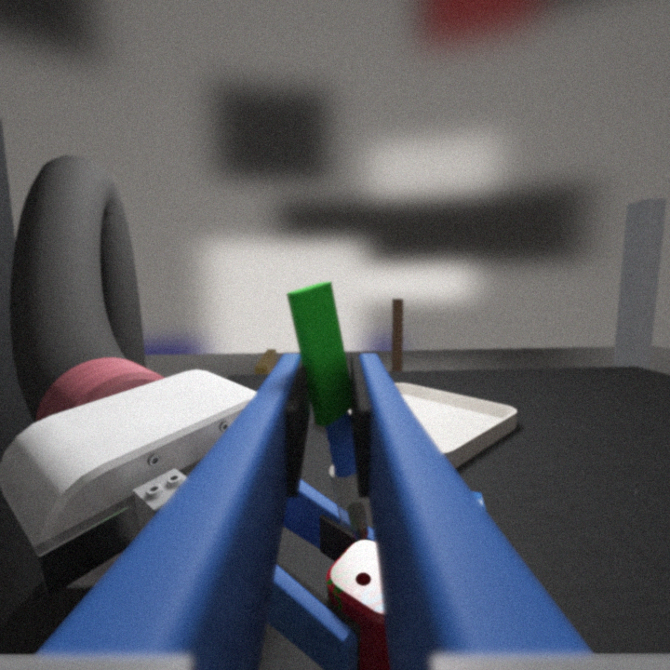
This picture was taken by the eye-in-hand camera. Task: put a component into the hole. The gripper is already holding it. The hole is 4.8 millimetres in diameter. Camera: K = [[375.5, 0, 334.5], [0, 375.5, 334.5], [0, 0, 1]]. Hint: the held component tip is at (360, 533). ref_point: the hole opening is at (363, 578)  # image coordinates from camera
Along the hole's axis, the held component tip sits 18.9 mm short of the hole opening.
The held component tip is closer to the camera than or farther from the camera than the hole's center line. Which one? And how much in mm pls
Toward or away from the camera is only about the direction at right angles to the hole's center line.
3.8 mm closer
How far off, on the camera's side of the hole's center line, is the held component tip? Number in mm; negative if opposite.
3.8
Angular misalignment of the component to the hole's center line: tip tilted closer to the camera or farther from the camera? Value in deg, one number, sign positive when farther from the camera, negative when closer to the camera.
0.6
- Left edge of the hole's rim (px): (355, 579)
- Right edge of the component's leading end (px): (369, 532)
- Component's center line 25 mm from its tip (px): (343, 451)
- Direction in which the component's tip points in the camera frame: [0.19, 0.95, 0.24]
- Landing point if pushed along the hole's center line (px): (364, 590)
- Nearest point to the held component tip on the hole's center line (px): (359, 523)
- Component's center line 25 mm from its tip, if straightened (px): (355, 449)
